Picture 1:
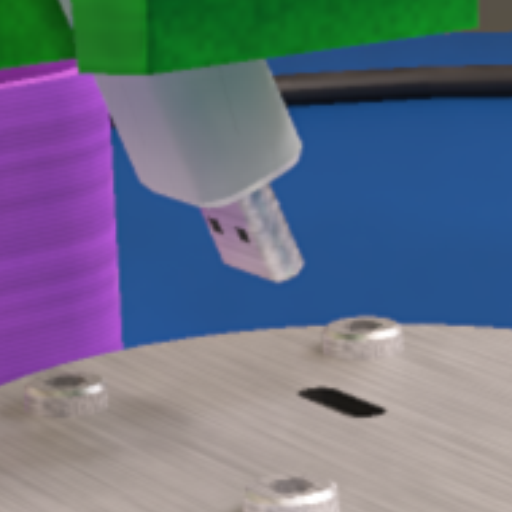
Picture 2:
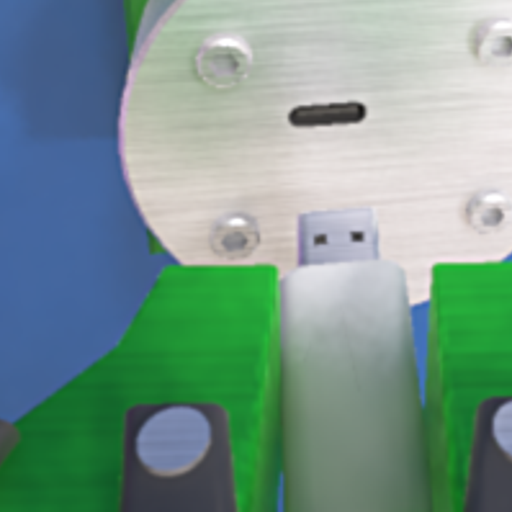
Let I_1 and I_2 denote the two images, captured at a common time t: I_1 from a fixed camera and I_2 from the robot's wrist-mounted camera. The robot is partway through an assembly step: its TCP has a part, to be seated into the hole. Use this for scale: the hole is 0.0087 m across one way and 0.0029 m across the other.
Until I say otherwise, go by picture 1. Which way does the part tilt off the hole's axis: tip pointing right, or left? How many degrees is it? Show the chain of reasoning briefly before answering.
Tip at [264, 265]
10 mm back along its center line: [205, 129]
If it were straight, that would be at [256, 110]
The difference has a component of 51.8 px left
At about 15.76 px/mm, that's 51.8 / 15.76 = 3.3 mm
Its back end leans asin(3.3 / 10) = 19° that way, so its tip points right
Final answer: 19° right

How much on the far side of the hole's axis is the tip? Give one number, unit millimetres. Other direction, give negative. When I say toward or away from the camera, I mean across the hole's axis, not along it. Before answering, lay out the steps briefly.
Picture 1: tip at [264, 265], hole at [341, 402]
Picture 2: tip at [336, 213], hole at [327, 114]
Let g be the gap along the axis, d the offset away from picture 1's camera, and s the offset to the right in picture 1
s ≈ -4.5 mm
In picture 1 it looks 8.8 mm out along the axis: 0.96 g + 0.26 d = 8.8
In picture 2 it looks -0.4 mm across the axis (right is positive): -0.82 d + 0.57 s = -0.4
Solving: g = 9.9 mm, d = -2.6 mm
Final answer: -2.6

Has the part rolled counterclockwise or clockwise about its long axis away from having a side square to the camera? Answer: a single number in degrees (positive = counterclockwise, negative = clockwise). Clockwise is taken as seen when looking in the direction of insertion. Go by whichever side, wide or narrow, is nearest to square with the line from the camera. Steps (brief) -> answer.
Across its tip, its midline runs from [249, 275] to [280, 255]
Square to the camera, that would run from [246, 273] to [282, 257]
So it's rolled about 22° counterclockwise
Final answer: 22

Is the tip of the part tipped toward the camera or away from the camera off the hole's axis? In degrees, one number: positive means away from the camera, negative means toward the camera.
11
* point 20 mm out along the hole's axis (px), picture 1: [326, 98]
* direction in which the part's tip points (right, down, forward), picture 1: [0.38, 0.89, 0.26]
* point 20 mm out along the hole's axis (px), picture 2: [344, 241]
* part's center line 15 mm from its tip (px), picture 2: [347, 366]
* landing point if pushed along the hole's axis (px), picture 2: [329, 154]
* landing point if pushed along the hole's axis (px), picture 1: [272, 416]

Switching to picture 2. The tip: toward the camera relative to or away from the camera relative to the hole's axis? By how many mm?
5.2 mm away

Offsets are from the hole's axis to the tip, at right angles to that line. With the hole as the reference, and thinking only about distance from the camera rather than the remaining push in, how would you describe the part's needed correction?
Closer to the camera
